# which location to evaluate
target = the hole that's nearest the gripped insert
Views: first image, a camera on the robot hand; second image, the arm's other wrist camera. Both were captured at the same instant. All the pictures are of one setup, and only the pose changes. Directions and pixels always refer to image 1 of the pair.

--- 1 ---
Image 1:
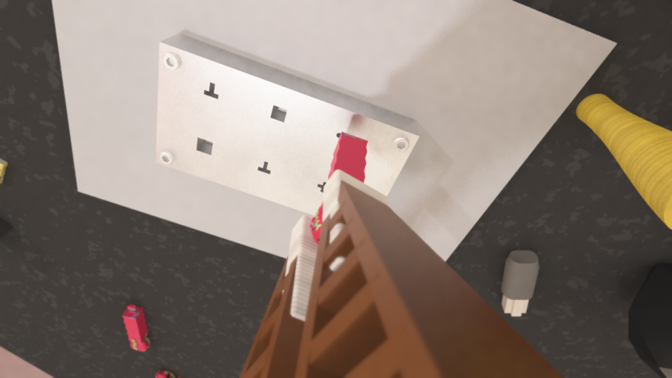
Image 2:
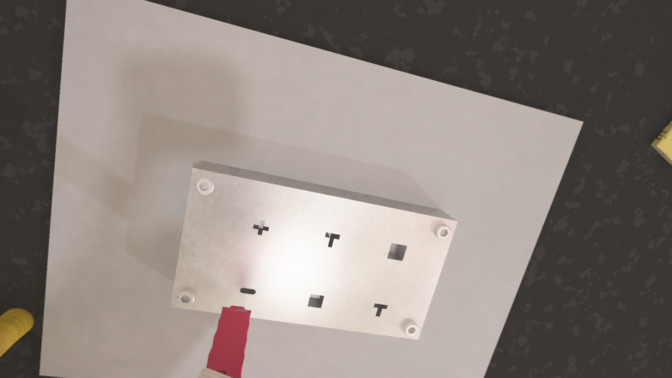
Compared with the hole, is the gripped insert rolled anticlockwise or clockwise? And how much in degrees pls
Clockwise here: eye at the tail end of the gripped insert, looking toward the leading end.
0 degrees
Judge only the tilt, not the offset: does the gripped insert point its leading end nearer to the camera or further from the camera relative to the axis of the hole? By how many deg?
0 degrees
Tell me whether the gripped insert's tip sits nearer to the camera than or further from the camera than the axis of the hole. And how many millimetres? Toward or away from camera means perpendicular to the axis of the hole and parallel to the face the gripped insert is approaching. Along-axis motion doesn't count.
nearer, 3.5 mm
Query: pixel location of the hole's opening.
(343, 137)
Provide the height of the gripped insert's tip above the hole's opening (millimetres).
6.4 mm

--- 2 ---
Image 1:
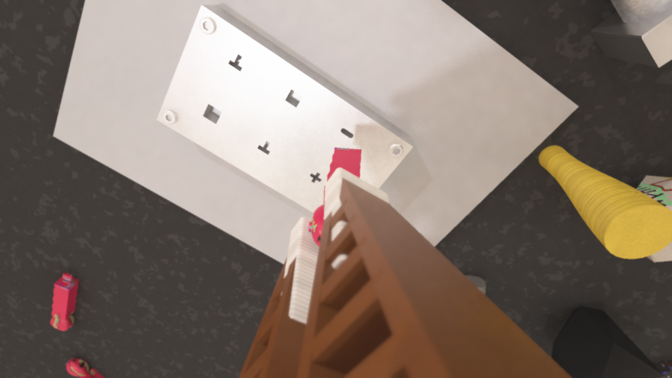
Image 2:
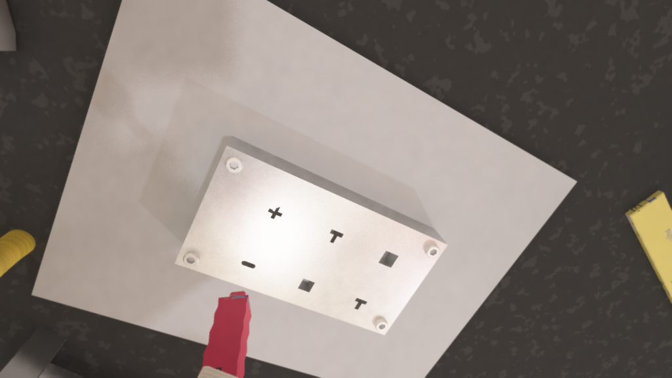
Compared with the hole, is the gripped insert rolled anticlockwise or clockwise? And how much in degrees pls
anticlockwise, 30 degrees
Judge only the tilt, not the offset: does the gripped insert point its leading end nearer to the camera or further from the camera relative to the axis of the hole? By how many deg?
0 degrees
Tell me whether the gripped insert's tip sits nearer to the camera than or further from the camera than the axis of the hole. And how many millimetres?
further, 0.9 mm
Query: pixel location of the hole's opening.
(347, 133)
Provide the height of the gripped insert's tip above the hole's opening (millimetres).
20.6 mm

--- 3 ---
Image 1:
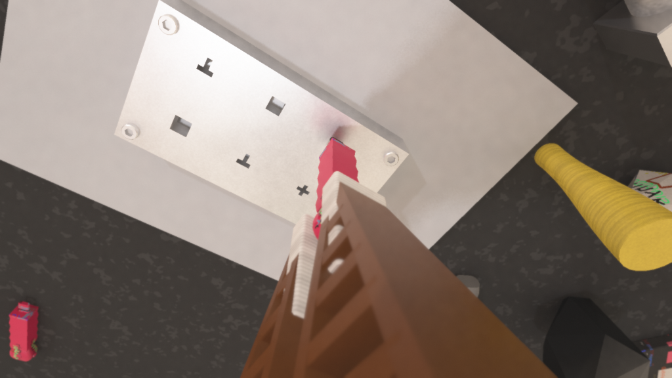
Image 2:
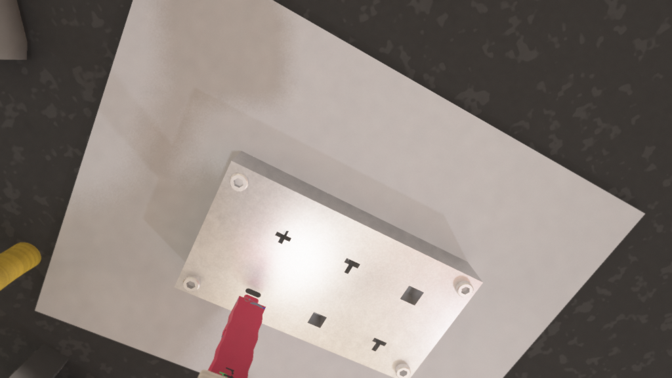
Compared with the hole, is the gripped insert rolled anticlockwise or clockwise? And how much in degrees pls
0 degrees
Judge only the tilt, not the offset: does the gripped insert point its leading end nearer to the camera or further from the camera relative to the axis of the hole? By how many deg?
0 degrees
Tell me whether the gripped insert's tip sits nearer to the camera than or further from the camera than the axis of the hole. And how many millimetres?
0.0 mm
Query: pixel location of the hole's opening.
(336, 142)
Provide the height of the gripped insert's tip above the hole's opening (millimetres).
3.5 mm
